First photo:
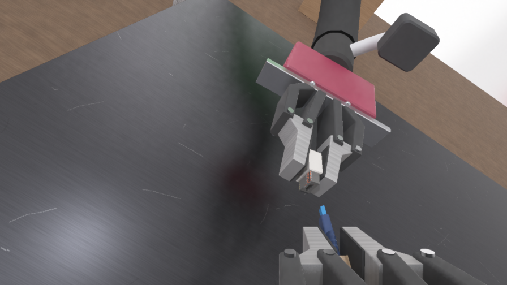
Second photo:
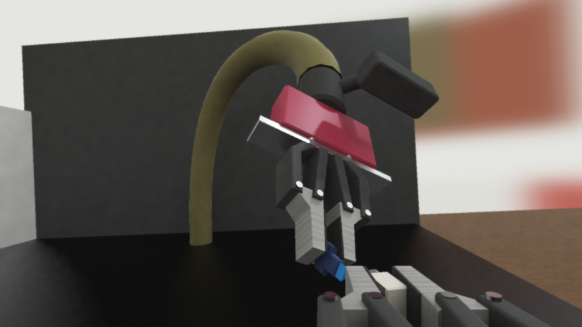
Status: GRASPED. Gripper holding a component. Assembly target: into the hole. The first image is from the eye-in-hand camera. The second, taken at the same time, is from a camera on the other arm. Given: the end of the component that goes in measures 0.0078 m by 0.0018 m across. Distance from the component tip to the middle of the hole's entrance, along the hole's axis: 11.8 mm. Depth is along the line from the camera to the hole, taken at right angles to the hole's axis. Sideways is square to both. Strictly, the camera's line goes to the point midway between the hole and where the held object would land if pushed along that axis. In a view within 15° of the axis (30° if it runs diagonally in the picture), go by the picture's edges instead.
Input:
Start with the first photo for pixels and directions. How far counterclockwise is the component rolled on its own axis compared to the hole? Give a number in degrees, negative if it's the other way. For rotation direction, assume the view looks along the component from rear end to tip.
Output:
+23
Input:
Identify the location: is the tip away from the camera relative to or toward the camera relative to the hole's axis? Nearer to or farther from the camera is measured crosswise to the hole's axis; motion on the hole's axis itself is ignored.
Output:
Away
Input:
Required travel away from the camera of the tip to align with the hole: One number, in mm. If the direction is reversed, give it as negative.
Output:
-3.8
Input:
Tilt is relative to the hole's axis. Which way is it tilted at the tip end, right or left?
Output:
left
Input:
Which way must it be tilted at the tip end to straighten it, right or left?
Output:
right
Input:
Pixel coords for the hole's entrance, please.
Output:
(309, 187)
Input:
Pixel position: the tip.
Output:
(321, 208)
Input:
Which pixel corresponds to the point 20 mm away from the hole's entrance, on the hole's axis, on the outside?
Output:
(309, 217)
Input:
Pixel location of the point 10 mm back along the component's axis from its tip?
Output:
(325, 224)
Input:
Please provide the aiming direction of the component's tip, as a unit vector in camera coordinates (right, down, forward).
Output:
[-0.03, -0.72, 0.69]
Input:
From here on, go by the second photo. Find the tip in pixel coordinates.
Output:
(345, 274)
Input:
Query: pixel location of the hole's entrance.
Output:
(369, 283)
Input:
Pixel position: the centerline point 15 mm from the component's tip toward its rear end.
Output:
(331, 262)
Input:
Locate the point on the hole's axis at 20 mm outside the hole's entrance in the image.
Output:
(352, 268)
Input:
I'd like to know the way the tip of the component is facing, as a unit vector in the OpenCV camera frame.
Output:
[0.33, 0.08, -0.94]
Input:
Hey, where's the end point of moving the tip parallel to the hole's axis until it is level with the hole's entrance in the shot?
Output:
(354, 284)
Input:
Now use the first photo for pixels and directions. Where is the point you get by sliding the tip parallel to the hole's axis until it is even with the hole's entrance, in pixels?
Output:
(320, 191)
